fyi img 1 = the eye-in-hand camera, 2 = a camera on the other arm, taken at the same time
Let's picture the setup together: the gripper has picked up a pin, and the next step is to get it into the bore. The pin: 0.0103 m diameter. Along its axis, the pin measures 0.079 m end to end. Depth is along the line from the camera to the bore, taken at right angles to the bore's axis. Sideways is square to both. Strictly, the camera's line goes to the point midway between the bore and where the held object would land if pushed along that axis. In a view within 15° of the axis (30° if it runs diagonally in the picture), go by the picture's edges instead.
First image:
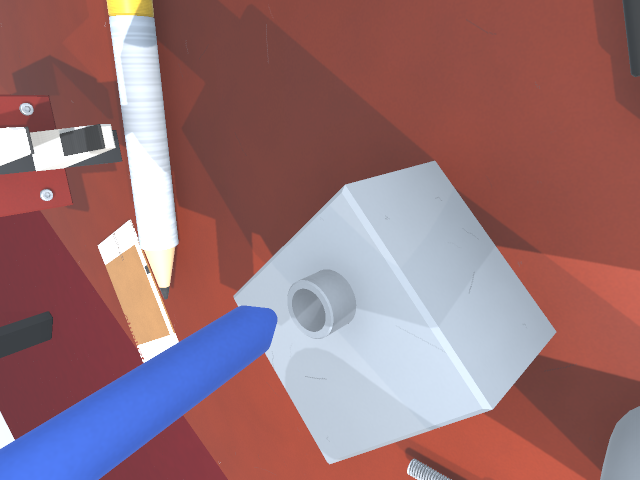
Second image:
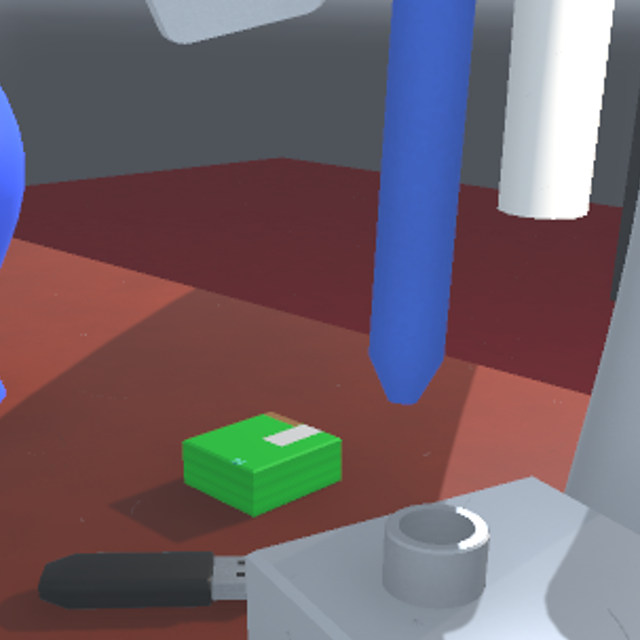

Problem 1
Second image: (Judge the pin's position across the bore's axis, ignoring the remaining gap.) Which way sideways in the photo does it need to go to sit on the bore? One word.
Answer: right
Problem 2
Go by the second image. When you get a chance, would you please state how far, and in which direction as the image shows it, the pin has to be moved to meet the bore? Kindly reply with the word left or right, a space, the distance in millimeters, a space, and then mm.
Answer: right 6 mm
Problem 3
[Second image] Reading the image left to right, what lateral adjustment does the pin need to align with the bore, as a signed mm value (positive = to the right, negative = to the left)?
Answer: +6 mm
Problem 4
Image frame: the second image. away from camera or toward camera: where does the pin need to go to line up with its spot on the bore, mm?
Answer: toward camera, 5 mm
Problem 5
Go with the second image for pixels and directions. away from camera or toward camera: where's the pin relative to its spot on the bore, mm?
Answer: away from camera, 5 mm
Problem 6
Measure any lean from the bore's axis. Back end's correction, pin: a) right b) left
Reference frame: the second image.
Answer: b
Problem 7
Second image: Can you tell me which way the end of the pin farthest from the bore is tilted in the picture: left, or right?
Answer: Right
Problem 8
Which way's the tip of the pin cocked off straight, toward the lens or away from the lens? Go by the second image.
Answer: Toward
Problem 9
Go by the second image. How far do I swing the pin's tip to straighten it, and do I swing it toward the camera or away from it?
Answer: 9.4°, away from the camera
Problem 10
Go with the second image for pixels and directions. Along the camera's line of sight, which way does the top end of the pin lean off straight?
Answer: Away from the camera
